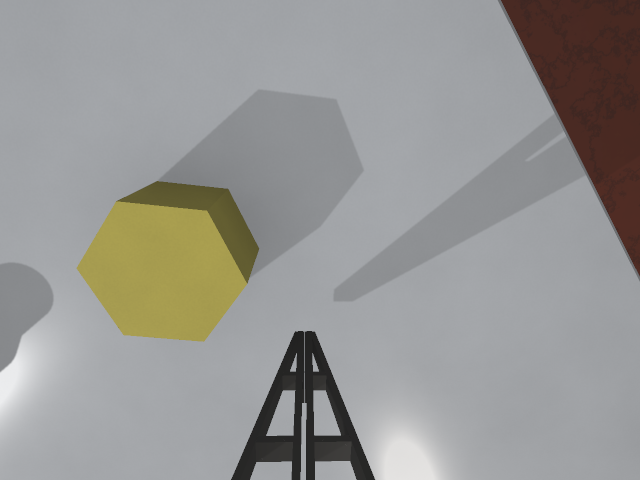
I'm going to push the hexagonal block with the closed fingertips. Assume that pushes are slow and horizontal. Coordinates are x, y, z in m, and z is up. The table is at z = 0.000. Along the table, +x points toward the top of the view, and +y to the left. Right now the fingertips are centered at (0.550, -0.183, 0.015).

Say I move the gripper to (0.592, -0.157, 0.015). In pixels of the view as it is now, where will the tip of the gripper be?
(239, 252)

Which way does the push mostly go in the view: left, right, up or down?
up

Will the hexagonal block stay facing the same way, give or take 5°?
No

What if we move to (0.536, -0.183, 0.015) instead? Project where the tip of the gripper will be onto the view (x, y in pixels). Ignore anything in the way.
(305, 362)

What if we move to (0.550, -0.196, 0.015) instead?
(333, 336)

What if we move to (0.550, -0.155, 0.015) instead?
(241, 338)

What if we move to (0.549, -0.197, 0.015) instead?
(334, 340)
